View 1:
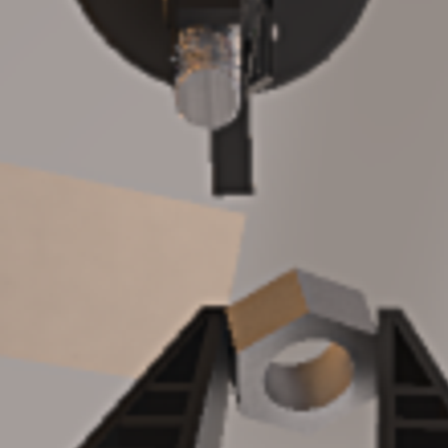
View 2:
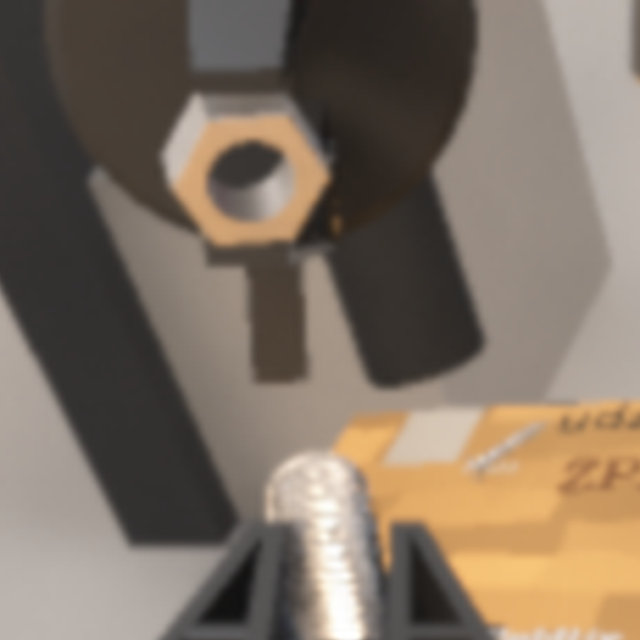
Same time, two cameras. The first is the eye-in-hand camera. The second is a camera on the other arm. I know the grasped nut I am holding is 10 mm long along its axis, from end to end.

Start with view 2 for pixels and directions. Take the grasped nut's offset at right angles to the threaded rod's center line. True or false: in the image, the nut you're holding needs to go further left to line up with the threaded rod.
False

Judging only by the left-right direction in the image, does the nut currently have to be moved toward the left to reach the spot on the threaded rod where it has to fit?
No

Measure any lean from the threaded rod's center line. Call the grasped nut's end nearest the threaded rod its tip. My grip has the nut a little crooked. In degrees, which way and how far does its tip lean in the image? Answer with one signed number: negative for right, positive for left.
-5.3°

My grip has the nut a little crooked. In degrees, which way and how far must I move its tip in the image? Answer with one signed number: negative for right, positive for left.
5.3°

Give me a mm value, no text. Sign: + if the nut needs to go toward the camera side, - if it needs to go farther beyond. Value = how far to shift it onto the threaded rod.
-13.5

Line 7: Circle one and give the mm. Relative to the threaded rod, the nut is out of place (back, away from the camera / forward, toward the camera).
Forward, toward the camera, 13.5 mm

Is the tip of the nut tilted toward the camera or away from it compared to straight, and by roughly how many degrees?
Away from the camera, 9.2°

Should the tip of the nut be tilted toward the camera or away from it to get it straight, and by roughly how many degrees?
Toward the camera, 9.2°

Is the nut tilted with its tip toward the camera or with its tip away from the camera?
It's tilted 9.2° with its tip away from the camera.
